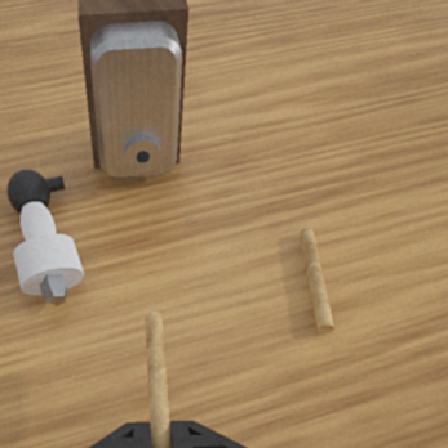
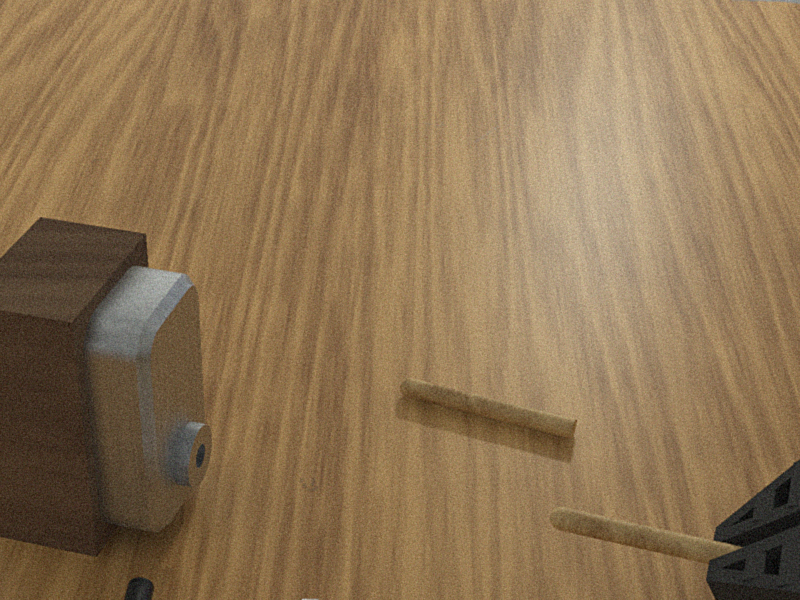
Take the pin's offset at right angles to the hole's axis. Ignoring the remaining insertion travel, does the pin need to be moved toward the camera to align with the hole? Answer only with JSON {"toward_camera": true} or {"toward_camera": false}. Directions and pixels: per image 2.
{"toward_camera": false}
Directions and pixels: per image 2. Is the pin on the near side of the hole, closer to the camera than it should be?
Yes
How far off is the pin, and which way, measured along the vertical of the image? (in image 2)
1.0 mm toward the top
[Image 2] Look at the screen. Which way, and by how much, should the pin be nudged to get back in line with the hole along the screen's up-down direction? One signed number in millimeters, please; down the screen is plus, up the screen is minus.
+1.0 mm
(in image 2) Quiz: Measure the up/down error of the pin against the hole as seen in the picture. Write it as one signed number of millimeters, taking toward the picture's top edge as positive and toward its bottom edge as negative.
+1.0 mm
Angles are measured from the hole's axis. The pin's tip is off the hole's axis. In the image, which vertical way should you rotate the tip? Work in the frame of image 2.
Down
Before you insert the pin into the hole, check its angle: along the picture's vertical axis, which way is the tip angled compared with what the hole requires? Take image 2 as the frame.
Up
